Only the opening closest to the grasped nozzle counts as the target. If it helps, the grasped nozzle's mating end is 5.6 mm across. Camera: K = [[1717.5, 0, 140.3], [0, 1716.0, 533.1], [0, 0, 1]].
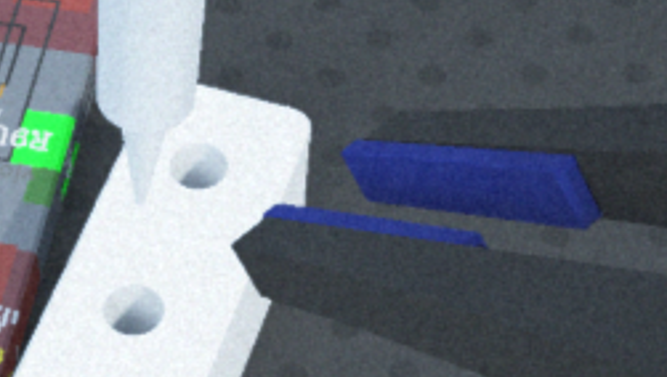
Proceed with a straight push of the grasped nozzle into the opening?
Not yet. Tilt the grasped nozzle's tail end 4 deg left, pivoting on its lower end. Shift the grasped nozzle 1 mm left. Then slide it straight in.
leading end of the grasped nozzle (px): (140, 202)
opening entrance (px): (133, 309)
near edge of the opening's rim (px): (135, 335)
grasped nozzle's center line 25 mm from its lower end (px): (149, 30)
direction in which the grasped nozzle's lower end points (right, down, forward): [-0.04, 0.48, 0.88]
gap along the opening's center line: 20 mm
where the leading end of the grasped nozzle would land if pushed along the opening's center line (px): (145, 311)
